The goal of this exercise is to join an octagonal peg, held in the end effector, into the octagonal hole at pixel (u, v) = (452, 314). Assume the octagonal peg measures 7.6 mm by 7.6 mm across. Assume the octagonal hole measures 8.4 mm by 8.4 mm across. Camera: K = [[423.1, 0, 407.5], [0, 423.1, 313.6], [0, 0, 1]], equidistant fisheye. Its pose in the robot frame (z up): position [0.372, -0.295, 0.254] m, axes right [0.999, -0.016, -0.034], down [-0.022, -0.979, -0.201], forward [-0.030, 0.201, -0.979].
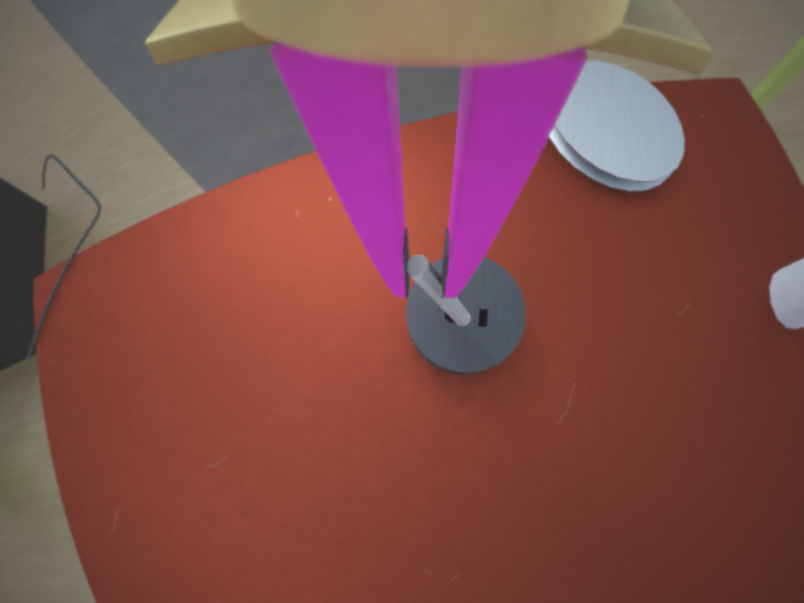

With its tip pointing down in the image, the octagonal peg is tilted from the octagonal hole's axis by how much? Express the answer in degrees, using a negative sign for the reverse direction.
1.5

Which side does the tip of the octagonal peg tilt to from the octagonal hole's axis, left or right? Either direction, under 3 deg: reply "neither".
Right

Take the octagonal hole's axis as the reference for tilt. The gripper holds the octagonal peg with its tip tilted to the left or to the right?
The tip is tilted to the right.

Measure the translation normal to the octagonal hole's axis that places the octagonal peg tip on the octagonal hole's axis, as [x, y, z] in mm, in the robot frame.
[-3.9, 5.1, 0.0]

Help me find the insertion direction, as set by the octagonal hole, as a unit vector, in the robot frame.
[0.00, 0.00, -1.00]

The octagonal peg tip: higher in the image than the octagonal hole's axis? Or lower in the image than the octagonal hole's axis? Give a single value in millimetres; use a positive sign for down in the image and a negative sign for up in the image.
5.0

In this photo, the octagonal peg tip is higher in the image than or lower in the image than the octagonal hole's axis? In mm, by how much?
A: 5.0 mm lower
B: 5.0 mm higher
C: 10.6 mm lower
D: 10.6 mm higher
A

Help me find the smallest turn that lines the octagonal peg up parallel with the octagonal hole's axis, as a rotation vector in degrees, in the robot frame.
[2, 16, 0]

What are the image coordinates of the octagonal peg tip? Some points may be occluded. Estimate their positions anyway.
x=462, y=318

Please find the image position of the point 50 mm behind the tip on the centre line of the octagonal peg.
x=439, y=291

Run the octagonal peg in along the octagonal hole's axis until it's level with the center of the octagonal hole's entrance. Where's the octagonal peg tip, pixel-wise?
x=460, y=324

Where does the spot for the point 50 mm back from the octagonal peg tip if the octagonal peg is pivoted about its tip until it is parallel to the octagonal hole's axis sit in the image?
x=475, y=293
